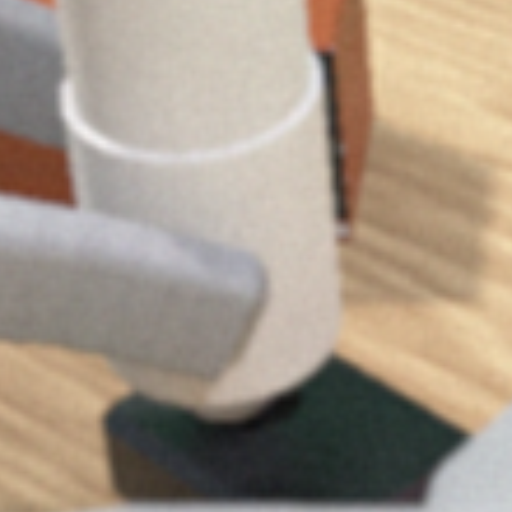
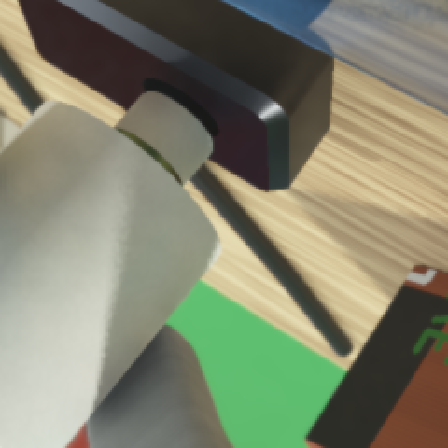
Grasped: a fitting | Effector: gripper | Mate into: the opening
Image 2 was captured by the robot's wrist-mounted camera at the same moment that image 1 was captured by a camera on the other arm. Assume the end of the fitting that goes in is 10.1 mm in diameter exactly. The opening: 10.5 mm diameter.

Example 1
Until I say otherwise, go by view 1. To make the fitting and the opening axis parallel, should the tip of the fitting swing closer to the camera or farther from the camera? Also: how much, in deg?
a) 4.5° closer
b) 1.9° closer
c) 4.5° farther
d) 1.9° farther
a

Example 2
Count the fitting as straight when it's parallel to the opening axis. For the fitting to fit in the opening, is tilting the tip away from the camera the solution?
No

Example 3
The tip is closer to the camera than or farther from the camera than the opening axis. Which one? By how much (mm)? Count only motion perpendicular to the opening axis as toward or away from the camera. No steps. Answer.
0.1 mm closer
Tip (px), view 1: (229, 389)
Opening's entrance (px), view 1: (253, 401)
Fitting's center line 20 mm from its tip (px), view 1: (211, 243)
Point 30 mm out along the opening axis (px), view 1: (227, 168)
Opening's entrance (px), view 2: (180, 107)
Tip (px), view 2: (178, 121)
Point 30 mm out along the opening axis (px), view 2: (25, 320)
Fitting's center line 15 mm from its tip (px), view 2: (94, 220)
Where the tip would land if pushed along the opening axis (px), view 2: (189, 106)
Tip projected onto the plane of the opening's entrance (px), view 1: (231, 405)

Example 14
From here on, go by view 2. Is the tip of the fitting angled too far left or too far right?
Too far right

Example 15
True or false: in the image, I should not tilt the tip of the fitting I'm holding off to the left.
False
